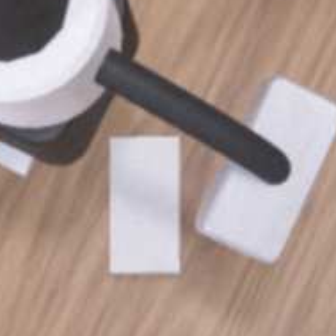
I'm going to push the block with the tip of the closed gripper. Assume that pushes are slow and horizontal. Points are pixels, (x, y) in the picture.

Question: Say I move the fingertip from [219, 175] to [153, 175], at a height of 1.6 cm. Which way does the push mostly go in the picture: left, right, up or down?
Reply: left

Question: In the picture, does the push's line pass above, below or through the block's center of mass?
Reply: Above it

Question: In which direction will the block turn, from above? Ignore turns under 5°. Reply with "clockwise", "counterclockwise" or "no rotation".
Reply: counterclockwise
